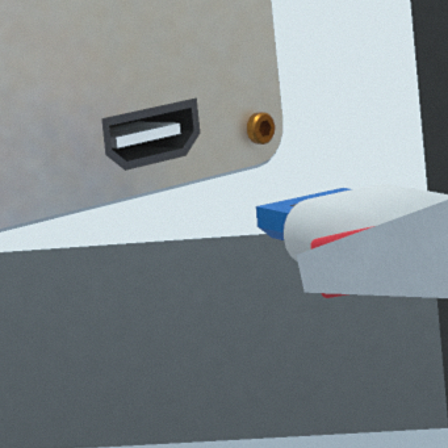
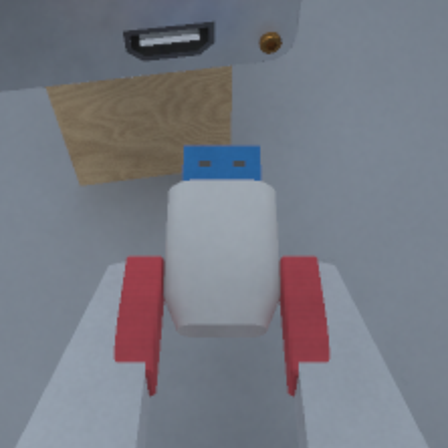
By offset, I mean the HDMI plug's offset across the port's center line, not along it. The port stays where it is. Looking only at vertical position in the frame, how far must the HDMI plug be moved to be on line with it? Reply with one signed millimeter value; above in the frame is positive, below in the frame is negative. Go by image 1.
+8.9 mm

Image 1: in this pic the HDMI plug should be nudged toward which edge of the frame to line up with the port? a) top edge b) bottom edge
a

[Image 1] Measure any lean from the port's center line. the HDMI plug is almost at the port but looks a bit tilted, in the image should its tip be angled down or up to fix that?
its tip should be angled down.

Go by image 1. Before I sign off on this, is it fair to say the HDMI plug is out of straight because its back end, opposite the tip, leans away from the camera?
No

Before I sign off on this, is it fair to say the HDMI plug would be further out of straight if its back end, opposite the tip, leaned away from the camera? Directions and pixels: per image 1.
No

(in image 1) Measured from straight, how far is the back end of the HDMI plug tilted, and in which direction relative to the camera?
8°, toward the camera

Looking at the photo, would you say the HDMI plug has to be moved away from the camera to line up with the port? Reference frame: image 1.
No
